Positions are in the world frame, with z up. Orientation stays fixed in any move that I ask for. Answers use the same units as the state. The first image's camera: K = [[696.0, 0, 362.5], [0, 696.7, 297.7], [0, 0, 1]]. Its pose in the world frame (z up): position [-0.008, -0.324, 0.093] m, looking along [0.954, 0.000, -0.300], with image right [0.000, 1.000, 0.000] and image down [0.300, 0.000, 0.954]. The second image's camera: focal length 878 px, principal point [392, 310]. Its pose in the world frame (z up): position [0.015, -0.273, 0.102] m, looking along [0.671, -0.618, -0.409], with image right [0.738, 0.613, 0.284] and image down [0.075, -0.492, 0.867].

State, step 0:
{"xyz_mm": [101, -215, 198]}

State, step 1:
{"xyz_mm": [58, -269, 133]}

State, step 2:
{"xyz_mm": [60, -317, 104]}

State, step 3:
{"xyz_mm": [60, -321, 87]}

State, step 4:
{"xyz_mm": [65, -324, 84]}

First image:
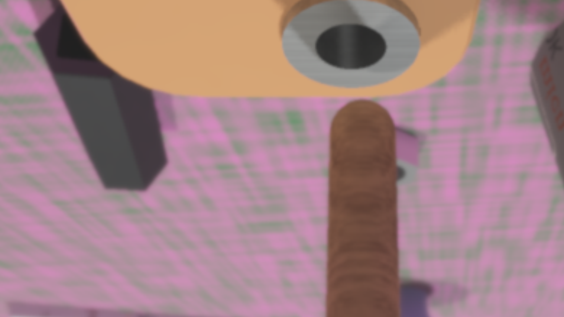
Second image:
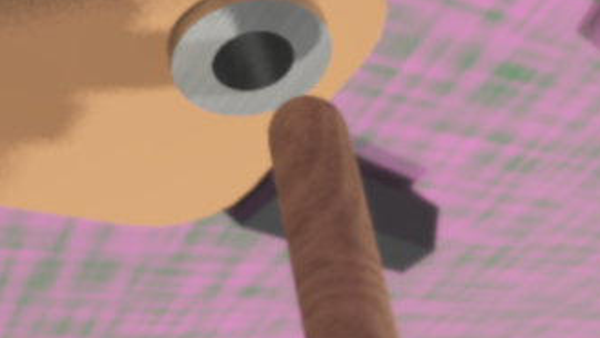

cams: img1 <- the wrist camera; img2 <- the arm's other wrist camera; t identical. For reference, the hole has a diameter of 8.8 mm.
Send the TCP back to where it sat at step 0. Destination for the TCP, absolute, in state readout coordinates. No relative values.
[101, -215, 198]

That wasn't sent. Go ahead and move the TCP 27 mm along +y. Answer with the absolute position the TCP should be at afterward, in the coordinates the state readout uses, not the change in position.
[65, -297, 84]

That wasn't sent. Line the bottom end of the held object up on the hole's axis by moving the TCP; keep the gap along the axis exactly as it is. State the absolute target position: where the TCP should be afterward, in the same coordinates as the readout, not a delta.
[62, -325, 84]
